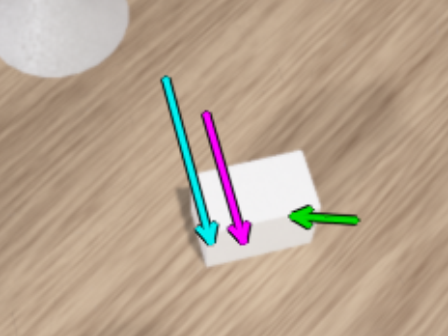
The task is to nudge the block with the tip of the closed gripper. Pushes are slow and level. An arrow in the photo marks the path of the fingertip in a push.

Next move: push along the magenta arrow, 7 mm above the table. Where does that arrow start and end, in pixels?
From [206, 114] to [243, 241]

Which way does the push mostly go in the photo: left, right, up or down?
down

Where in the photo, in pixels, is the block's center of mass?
[252, 209]

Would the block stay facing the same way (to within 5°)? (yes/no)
no
